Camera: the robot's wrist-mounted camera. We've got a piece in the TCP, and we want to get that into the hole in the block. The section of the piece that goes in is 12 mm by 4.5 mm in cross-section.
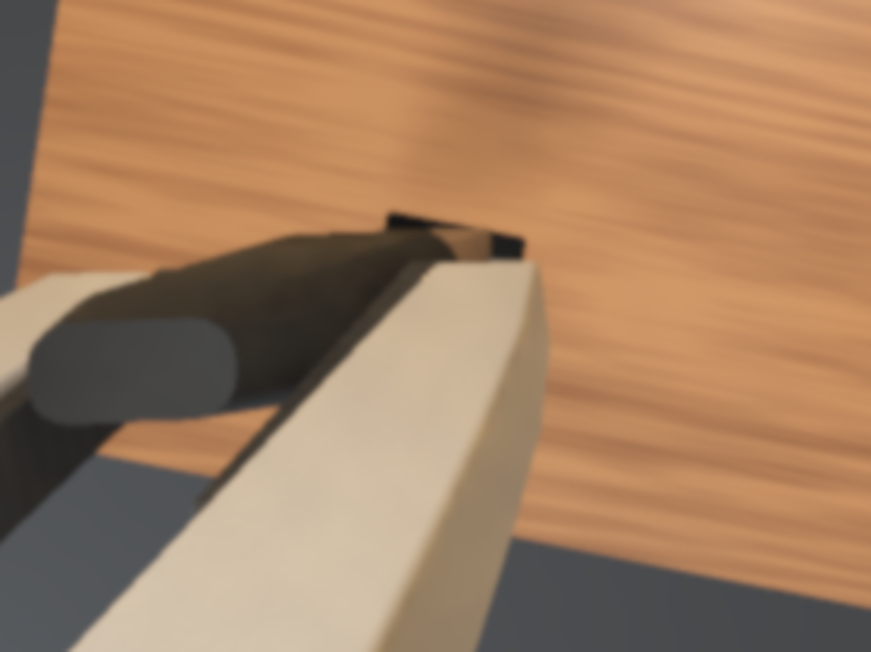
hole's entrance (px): (452, 251)
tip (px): (421, 256)
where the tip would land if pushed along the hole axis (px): (438, 244)
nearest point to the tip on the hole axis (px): (435, 263)
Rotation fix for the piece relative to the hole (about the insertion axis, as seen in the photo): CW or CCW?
CW
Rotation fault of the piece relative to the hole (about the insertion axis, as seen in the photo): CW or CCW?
CCW
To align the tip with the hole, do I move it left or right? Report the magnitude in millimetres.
right, 1 mm
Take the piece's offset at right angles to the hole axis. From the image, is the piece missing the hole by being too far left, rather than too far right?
Yes
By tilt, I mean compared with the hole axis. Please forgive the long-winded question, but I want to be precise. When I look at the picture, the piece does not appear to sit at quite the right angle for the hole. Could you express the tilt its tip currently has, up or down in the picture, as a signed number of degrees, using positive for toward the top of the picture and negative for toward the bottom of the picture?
-7°
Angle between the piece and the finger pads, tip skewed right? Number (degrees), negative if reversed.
-2
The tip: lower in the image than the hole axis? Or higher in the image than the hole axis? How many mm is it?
higher, 1 mm
